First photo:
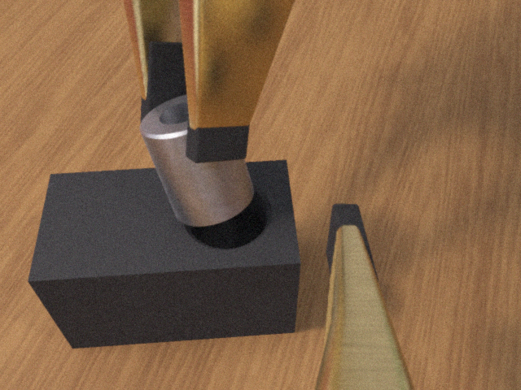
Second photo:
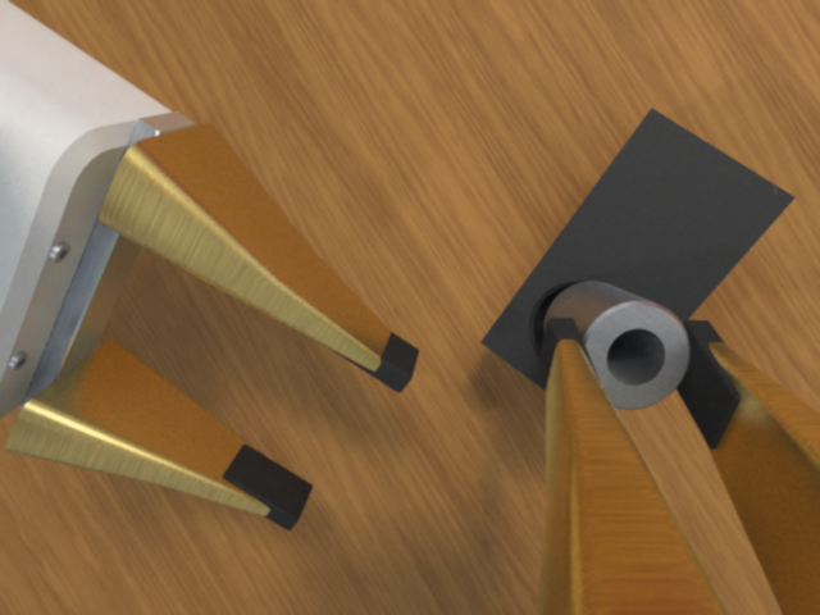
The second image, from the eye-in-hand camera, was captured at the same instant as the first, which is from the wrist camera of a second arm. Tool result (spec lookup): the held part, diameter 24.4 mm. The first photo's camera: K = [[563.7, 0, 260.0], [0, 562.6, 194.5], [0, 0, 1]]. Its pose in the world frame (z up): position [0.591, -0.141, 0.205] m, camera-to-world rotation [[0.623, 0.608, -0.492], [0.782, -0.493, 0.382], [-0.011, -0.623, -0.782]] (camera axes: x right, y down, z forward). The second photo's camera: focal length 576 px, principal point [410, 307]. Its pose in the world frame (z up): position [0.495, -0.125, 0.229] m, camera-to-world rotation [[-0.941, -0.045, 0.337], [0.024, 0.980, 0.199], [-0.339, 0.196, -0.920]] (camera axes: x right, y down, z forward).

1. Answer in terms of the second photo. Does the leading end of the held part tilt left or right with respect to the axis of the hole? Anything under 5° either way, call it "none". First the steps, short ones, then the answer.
Leading end at [589, 326]
20 mm back along its center line: [618, 346]
If it were straight, that would be at [584, 346]
The difference has a component of 33.6 px right
At about 4.56 px/mm, that's 33.6 / 4.56 = 7.4 mm
Its rear end leans asin(7.4 / 20) = 22° that way, so its leading end points left
So: left
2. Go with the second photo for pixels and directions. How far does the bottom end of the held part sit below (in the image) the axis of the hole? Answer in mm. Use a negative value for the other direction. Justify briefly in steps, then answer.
Leading end at [589, 326], hole at [578, 329]
Gap along the axis ≈ 4.6 mm
Pushed straight in, it lands at [590, 322]
Its miss has a component of 8.0 px up in the image
Scale that way ≈ 3.56 px/mm
Offset = 8.0 / 3.56 = 2.2 mm
So: -2.2
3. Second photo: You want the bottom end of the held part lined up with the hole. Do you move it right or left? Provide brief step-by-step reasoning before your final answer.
Leading end at [589, 326], hole at [578, 329]
Gap along the axis ≈ 4.6 mm
Pushed straight in, it lands at [590, 322]
Its miss has a component of 11.8 px right
Scale that way ≈ 3.82 px/mm
Offset = 11.8 / 3.82 = 3.1 mm
So: left
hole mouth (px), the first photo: [227, 212]
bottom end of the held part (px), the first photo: [214, 200]
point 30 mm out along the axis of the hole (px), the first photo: [220, 143]
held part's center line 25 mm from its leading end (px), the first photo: [187, 127]
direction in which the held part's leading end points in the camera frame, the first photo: [0.25, 0.80, 0.55]
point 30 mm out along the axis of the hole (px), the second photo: [568, 360]
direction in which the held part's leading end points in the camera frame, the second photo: [-0.03, -0.19, 0.98]
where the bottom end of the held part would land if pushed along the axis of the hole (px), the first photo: [215, 209]
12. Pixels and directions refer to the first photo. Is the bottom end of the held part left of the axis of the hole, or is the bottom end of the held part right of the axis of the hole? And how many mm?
left, 3.5 mm
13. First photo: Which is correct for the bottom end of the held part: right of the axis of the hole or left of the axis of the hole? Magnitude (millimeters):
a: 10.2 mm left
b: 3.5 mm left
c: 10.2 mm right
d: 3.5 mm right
b
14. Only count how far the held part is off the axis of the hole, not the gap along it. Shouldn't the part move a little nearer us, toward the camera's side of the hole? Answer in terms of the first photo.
Yes
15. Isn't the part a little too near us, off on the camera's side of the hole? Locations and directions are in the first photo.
No
